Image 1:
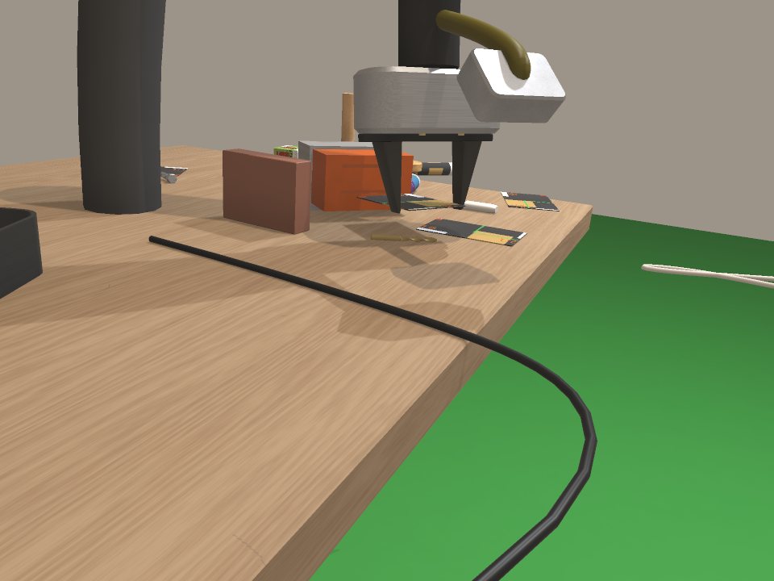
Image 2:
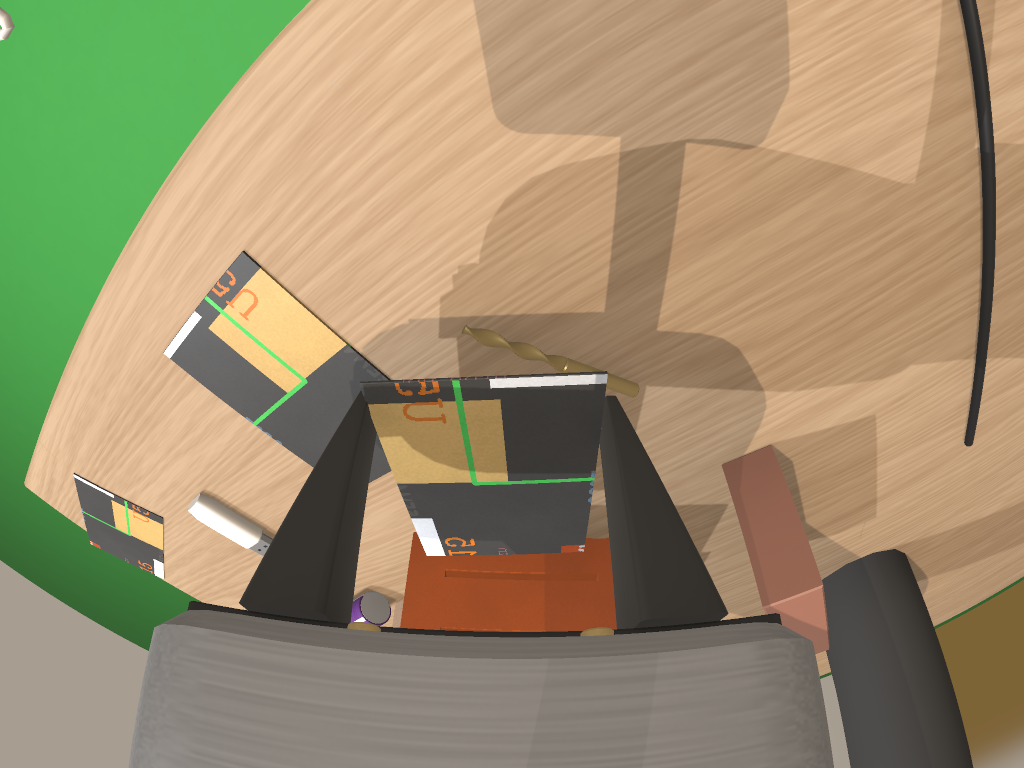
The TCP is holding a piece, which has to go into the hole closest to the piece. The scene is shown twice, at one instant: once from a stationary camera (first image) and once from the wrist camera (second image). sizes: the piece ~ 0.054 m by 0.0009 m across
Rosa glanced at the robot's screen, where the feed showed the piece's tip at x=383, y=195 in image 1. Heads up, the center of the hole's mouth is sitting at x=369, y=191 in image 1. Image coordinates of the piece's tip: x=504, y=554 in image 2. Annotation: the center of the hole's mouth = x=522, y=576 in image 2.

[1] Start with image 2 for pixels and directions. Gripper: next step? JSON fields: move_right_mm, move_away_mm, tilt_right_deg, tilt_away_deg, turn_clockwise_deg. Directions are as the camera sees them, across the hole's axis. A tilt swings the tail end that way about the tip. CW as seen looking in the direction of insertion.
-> {"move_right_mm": 6.9, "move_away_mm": -0.1, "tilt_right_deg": 5, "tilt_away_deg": 5, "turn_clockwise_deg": 1}

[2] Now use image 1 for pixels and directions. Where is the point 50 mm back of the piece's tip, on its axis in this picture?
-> x=413, y=202

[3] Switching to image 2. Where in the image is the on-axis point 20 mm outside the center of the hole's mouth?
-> x=525, y=548

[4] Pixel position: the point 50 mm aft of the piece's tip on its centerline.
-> x=493, y=472

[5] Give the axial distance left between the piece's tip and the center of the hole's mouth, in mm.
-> 15 mm

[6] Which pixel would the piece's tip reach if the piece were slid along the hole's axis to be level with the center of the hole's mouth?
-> x=503, y=574

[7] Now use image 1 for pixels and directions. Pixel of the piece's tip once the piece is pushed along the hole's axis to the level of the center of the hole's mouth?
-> x=376, y=192

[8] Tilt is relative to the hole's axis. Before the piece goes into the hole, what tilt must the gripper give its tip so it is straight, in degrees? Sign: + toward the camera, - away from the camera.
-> -3°

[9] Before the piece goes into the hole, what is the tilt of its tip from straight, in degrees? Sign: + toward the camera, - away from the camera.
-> +3°
